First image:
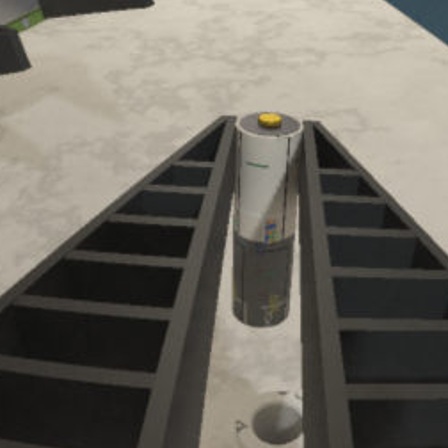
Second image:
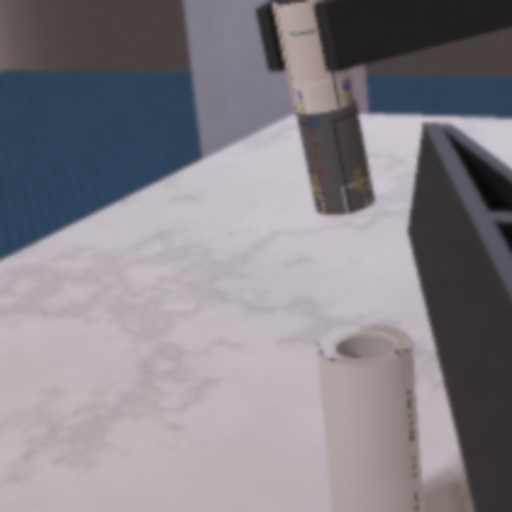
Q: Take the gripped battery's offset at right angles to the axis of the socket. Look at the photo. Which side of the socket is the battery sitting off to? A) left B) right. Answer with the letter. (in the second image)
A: A

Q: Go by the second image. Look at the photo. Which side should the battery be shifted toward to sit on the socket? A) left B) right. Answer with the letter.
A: B

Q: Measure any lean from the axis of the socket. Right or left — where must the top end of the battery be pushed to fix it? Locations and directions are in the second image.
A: It must be pushed to the right.

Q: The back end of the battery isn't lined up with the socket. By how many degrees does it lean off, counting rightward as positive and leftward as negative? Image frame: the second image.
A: -6°

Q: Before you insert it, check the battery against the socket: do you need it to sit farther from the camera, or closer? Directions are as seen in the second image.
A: Farther

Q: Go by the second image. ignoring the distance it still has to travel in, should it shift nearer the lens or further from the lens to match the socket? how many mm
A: further from the lens, 7 mm
